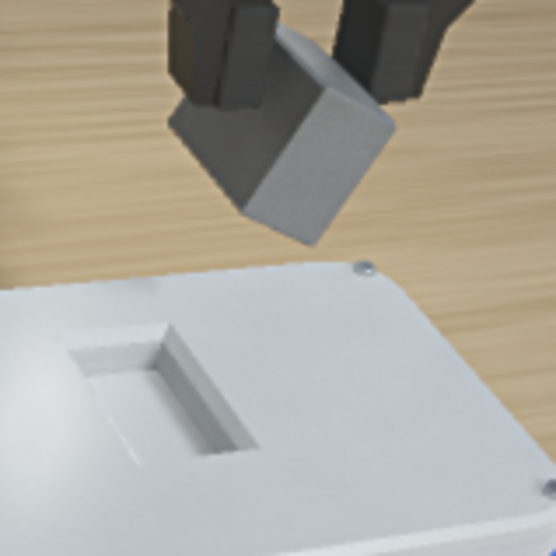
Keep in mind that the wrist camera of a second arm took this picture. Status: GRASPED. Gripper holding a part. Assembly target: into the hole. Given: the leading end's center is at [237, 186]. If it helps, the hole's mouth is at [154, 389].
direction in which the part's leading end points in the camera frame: [-0.56, 0.80, 0.21]
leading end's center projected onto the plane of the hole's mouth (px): [208, 327]

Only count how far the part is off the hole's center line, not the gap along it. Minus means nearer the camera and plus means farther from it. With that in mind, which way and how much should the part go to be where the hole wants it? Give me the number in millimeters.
-20.8 mm

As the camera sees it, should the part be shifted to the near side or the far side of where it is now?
the near side
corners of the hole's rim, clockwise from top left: [69, 339], [163, 329], [243, 442], [144, 455]
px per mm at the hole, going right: 6.5
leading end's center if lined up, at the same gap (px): [182, 243]
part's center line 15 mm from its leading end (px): [290, 108]

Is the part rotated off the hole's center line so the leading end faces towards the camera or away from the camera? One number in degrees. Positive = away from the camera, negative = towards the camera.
-15
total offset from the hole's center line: 2.18 cm
